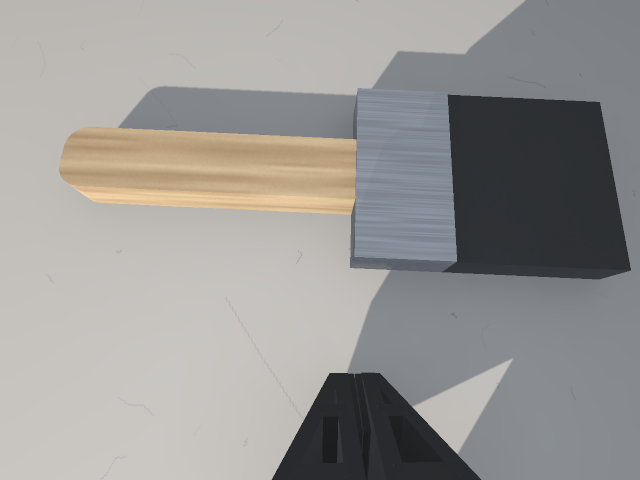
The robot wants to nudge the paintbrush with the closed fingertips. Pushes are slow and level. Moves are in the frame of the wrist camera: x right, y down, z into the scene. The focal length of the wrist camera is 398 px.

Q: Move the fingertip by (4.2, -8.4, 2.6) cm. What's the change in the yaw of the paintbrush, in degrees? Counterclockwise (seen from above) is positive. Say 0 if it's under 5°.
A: 36

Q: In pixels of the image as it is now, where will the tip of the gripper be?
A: (479, 97)

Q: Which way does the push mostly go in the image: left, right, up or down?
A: up

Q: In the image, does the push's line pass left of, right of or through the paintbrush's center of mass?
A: Right of it
